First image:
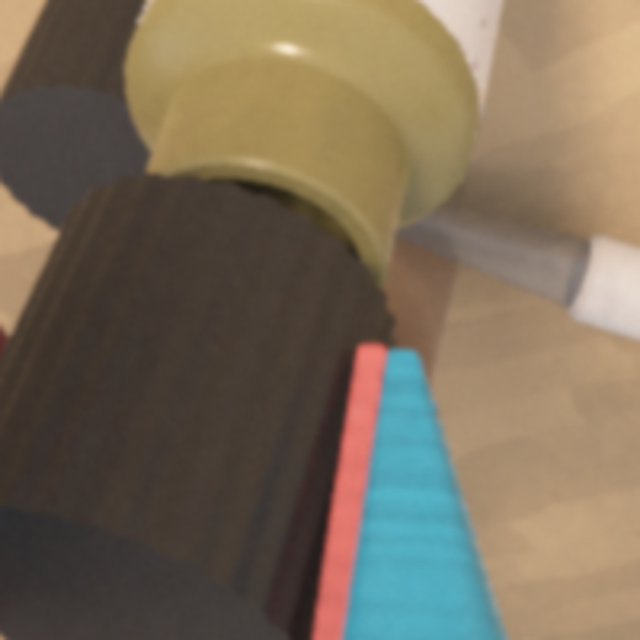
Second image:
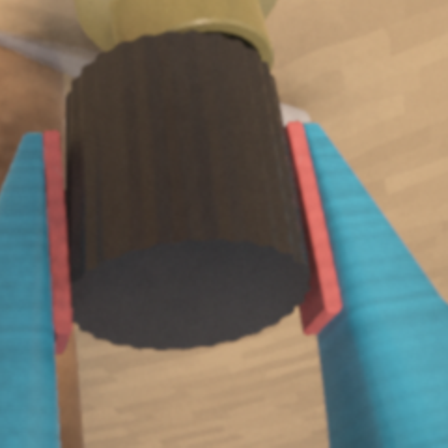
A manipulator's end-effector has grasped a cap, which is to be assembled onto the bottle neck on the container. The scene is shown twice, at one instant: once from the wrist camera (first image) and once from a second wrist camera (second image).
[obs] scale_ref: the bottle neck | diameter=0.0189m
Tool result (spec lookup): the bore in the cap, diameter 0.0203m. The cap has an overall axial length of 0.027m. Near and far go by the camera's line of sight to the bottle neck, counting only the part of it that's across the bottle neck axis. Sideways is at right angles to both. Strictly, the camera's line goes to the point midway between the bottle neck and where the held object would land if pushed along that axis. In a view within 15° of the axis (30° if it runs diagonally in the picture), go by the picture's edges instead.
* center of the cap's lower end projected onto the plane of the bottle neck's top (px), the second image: x=169, y=95
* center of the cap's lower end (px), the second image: x=171, y=102
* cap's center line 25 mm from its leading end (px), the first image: x=118, y=590
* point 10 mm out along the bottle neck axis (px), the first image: x=226, y=363
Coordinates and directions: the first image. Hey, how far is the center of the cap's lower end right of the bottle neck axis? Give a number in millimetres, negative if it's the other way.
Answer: -1
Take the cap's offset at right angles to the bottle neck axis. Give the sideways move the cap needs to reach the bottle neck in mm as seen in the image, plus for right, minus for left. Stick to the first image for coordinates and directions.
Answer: +1 mm
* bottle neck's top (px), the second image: x=199, y=74
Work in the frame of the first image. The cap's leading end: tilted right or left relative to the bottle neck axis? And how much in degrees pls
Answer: right, 4°
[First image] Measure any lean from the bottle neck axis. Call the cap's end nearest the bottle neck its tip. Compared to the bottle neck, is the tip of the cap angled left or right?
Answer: Right.
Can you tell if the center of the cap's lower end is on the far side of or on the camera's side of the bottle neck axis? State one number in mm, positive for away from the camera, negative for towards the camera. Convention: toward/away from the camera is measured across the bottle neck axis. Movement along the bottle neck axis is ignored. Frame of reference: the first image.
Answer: 5
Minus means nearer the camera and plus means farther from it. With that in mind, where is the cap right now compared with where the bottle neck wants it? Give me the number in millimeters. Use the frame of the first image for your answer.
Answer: +5 mm
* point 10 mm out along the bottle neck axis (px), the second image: x=214, y=140
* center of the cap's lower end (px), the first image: x=225, y=296
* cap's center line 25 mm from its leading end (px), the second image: x=186, y=283
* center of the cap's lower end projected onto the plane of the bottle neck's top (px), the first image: x=229, y=284
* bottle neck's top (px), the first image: x=257, y=251
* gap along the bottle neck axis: 1 mm
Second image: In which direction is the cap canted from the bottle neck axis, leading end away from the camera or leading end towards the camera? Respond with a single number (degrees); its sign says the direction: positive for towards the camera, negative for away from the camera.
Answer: -1
